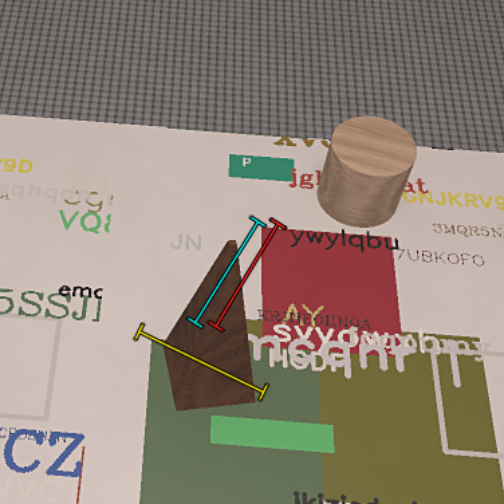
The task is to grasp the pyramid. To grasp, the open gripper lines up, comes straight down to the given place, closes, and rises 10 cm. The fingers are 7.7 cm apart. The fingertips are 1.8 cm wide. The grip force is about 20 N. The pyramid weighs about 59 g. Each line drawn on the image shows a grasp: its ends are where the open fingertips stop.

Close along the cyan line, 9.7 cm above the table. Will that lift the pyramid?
Yes
